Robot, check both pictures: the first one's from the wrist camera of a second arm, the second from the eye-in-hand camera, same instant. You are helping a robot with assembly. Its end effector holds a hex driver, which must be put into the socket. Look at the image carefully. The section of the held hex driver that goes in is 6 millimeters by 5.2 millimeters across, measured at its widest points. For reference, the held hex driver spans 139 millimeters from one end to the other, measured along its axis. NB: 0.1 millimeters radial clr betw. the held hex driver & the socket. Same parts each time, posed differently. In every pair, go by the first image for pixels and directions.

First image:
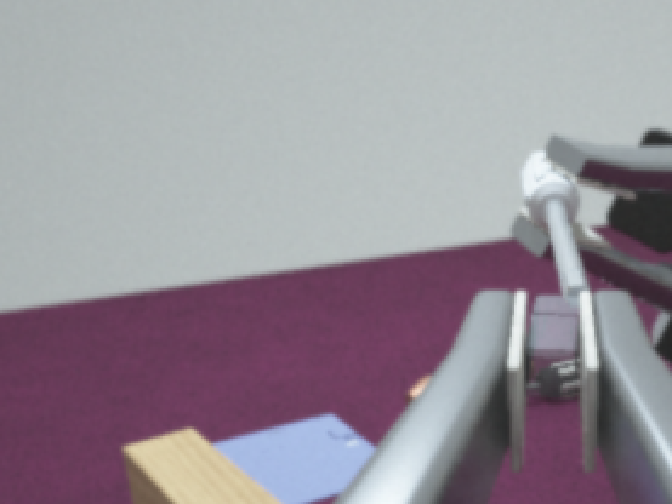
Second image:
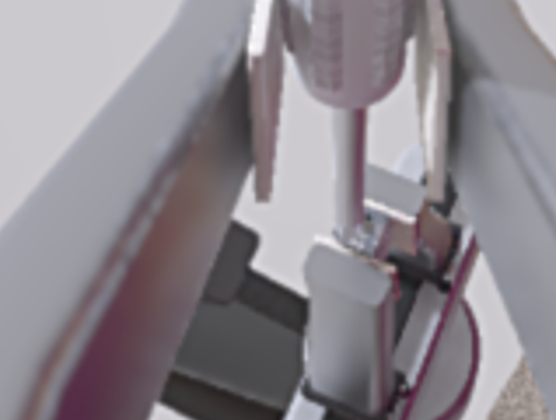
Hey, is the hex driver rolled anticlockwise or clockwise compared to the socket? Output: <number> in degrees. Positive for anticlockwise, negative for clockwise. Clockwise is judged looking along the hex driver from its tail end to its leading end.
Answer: 24
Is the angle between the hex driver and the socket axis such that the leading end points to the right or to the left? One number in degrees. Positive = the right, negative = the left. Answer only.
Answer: 8
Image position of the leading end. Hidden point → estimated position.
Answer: [577, 296]
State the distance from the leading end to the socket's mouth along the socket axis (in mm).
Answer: 11.7

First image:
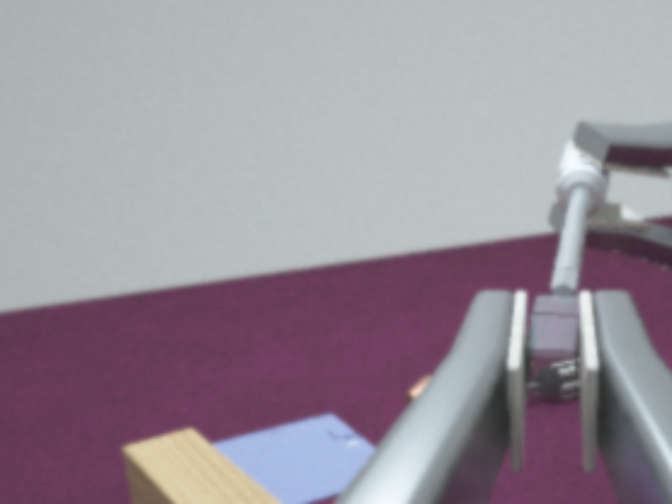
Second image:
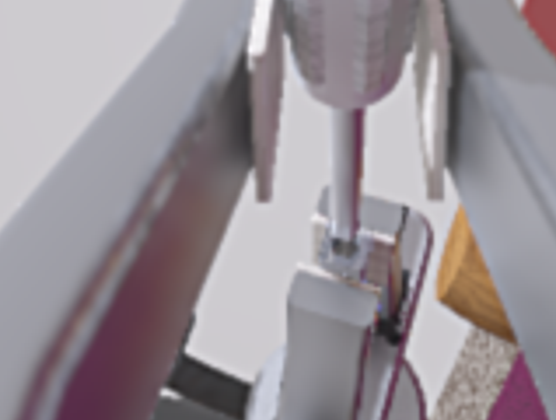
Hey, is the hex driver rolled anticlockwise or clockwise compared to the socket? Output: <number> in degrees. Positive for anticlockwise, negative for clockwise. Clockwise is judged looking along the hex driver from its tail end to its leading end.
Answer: 0
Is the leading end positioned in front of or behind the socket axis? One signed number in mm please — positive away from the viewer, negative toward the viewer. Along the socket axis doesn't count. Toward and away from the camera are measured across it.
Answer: 0.0
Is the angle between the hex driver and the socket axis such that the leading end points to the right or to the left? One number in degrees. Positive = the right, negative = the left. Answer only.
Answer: 0
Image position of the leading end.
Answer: [562, 295]
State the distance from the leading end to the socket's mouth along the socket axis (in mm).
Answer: 12.2

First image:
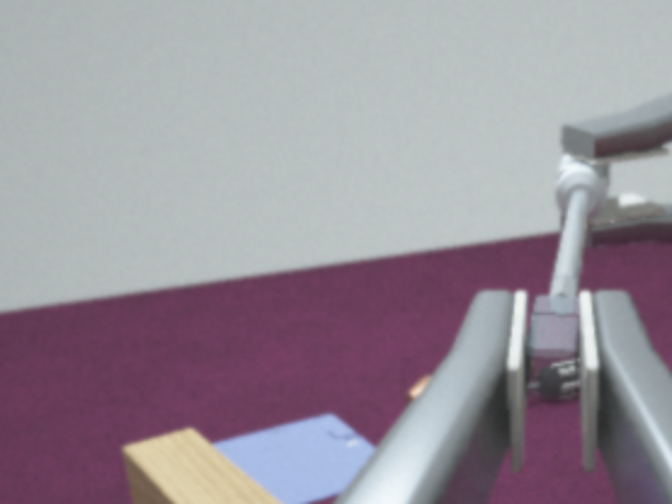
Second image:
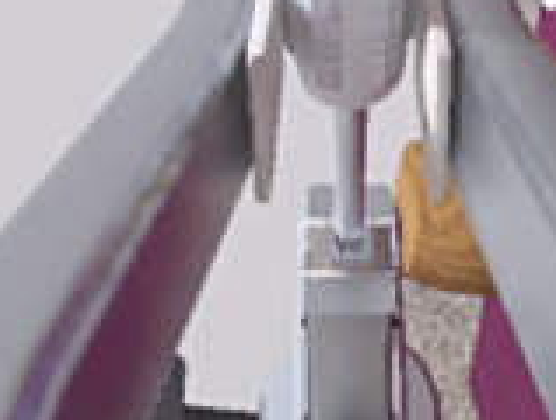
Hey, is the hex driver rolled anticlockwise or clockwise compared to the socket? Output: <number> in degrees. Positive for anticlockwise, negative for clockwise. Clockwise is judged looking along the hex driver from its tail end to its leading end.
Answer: 0
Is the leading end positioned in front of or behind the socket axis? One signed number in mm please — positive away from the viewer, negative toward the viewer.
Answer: 0.0
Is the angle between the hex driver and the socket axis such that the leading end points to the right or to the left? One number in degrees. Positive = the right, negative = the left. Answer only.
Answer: 0
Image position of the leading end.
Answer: [561, 304]
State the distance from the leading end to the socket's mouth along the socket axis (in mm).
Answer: 7.1

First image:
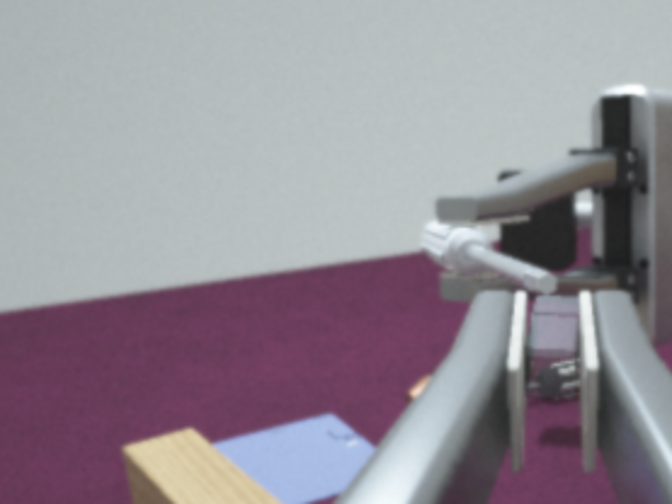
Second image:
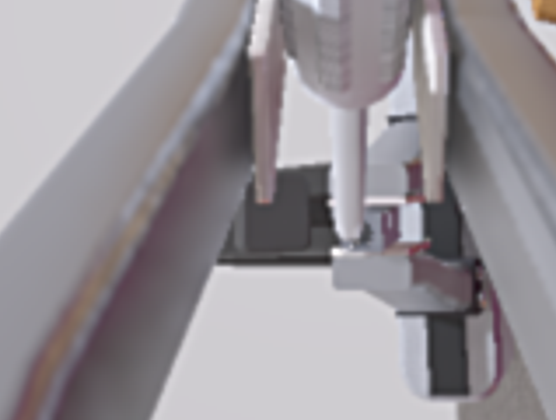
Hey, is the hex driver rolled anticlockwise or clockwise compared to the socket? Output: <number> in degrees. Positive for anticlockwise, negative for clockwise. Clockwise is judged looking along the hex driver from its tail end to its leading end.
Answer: 8
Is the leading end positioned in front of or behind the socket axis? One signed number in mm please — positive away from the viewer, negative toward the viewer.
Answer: 5.2
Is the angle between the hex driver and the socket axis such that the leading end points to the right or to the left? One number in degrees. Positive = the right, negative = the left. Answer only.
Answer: 20
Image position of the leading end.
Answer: [547, 284]
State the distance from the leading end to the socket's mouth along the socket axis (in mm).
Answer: 28.4

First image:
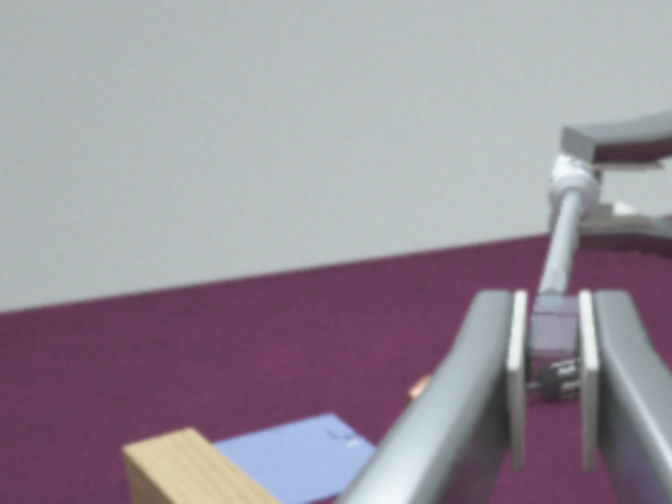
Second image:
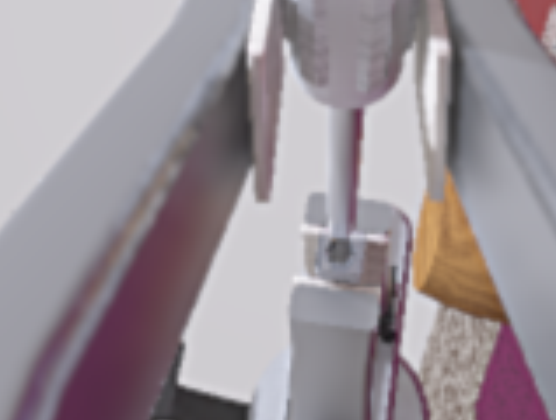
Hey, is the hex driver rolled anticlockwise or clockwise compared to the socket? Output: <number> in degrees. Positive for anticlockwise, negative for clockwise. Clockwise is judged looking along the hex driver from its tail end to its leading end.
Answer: -5
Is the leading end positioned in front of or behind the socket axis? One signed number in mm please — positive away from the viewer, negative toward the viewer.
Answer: 0.5
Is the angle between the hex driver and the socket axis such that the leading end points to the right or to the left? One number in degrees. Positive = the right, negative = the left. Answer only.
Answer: 0
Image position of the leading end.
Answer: [551, 299]
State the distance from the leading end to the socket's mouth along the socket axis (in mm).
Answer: 9.7
